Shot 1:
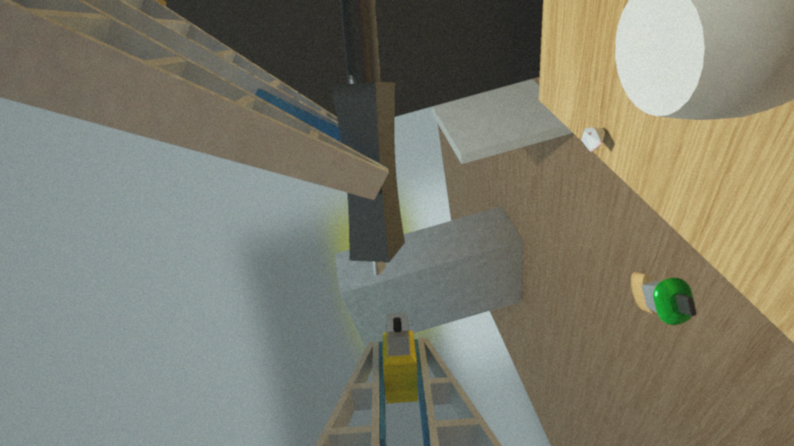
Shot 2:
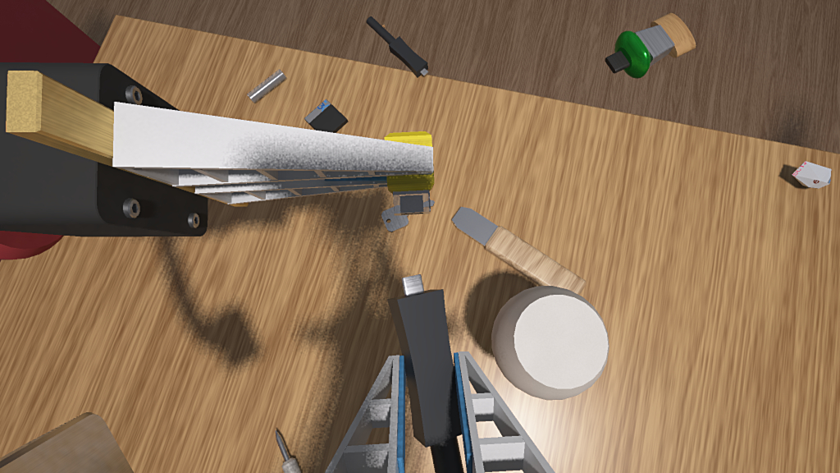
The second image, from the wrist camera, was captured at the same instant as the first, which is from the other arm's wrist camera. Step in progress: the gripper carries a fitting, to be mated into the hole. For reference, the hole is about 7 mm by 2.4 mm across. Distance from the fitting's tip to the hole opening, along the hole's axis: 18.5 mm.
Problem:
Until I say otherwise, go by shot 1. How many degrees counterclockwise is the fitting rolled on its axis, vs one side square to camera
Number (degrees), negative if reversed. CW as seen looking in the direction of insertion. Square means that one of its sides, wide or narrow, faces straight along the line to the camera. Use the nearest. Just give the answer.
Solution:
-20

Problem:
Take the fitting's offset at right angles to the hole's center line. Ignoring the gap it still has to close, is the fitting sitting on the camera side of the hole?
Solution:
Yes

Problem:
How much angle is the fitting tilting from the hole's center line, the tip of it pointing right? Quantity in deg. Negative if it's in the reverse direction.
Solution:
0

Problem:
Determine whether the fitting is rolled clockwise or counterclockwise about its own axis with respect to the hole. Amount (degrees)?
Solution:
18 degrees clockwise

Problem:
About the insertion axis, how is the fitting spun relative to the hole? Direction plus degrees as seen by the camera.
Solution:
CW 18°

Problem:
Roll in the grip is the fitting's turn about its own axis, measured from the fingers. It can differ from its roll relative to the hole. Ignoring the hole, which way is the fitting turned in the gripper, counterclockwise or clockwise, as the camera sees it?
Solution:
It's turned clockwise in the gripper.

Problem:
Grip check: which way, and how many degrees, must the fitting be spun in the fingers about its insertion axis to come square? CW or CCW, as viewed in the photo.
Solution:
CCW 21°

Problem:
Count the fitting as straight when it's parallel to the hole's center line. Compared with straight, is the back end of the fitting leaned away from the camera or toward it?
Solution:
Away from the camera

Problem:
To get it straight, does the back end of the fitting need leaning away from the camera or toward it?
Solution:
Toward the camera

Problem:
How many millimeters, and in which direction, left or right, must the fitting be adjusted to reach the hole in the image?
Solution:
3.6 mm, right

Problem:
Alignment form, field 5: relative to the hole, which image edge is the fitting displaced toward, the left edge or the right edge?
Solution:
Left edge
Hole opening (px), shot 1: (397, 324)
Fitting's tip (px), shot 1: (380, 270)
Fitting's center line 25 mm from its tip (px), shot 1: (372, 175)
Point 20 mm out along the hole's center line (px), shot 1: (393, 262)
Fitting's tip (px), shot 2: (411, 276)
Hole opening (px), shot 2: (412, 213)
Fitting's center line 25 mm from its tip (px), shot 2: (427, 361)
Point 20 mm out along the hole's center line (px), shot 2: (416, 280)
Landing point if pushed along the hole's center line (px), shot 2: (407, 212)
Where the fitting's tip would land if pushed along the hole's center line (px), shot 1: (384, 328)
